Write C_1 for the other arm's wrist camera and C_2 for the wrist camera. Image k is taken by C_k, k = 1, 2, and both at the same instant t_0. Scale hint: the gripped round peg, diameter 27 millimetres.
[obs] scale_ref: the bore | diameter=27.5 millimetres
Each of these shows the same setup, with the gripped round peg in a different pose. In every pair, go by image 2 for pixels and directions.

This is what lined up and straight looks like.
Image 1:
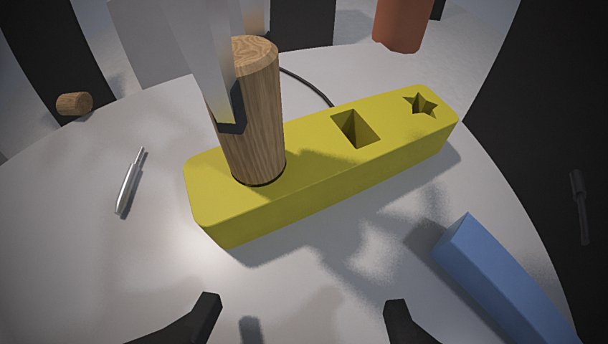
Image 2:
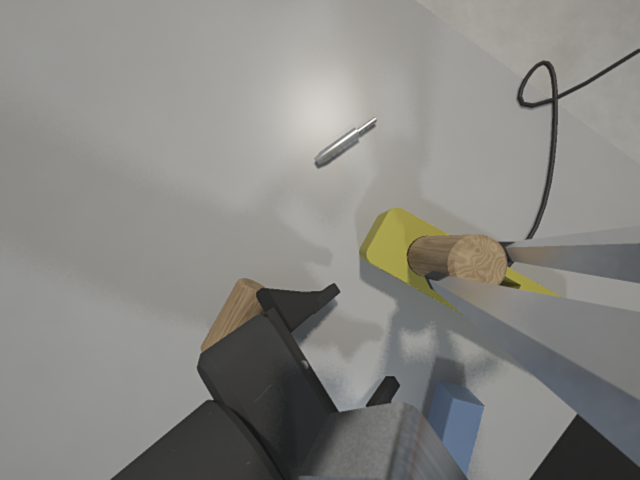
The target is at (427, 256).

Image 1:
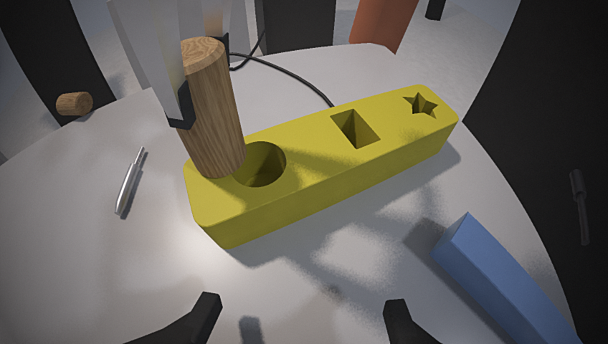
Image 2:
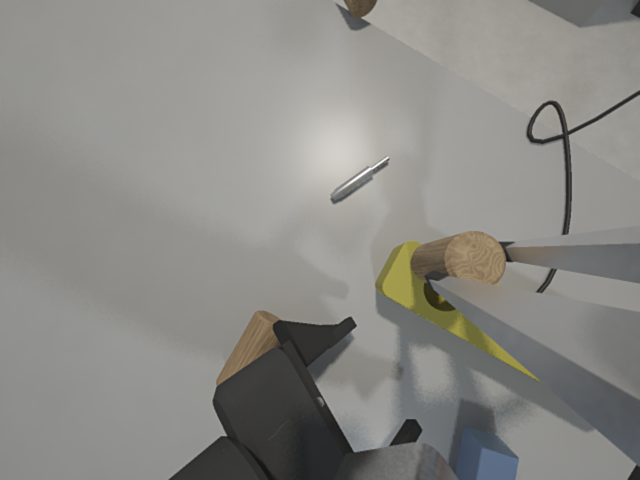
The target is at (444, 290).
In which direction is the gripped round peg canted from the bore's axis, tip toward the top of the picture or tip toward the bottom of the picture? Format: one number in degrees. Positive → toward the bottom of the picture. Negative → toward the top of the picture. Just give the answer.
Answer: -1
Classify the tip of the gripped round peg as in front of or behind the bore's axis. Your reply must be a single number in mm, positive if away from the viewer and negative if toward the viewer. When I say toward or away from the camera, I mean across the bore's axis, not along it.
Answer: -9
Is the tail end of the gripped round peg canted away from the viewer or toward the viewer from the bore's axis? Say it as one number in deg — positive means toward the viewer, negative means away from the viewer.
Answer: -1
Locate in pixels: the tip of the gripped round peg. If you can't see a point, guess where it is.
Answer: (430, 263)
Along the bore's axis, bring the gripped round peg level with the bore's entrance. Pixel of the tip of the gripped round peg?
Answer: (430, 263)
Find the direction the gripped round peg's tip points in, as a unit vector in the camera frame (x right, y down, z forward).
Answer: [0.05, 0.11, 0.99]
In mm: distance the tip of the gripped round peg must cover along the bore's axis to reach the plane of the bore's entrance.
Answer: 0 mm
